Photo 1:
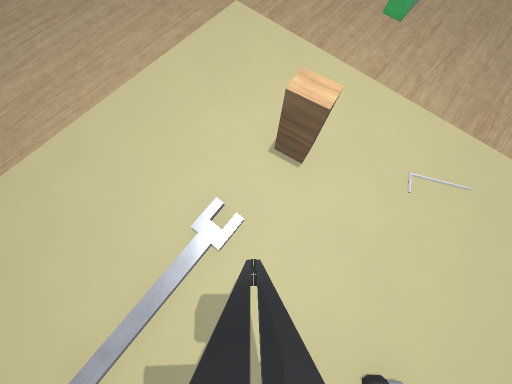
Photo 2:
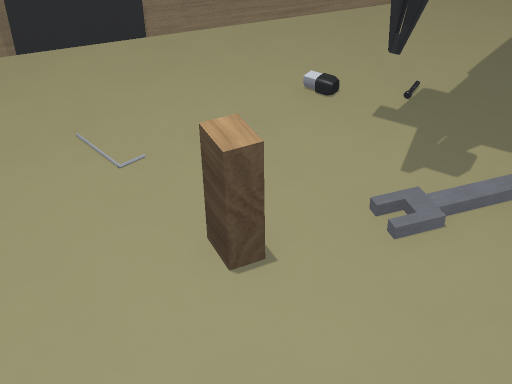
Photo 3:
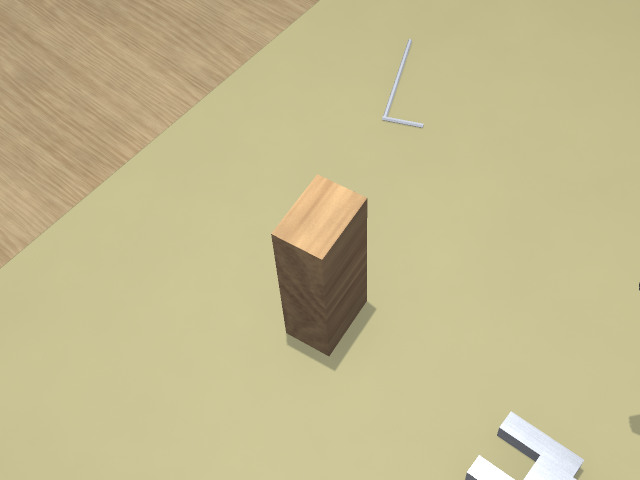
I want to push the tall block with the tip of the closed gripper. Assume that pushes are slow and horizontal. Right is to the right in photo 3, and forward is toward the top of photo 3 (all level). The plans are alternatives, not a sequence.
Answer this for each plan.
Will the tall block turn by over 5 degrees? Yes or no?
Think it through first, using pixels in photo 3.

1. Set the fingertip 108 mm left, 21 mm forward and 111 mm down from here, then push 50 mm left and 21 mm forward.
Center of mass: [323, 270]
Path: [395, 364] to [306, 333]
Looking along the push, its line passes 17 mm left of the center of mass.
Pushing on the left turns it clockwise.
Answer: Yes

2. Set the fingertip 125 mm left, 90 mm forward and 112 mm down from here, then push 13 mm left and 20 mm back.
Center of mass: [323, 270]
Path: [361, 263] to [340, 292]
The line of the push goes through the center of mass.
That leaves almost no lever to turn it.
Answer: No

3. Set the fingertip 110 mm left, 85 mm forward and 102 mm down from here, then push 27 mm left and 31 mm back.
Center of mass: [323, 270]
Path: [386, 260] to [342, 306]
Looking along the push, its line passes 9 mm left of the center of mass.
Pushing on the left turns it clockwise.
Answer: Yes
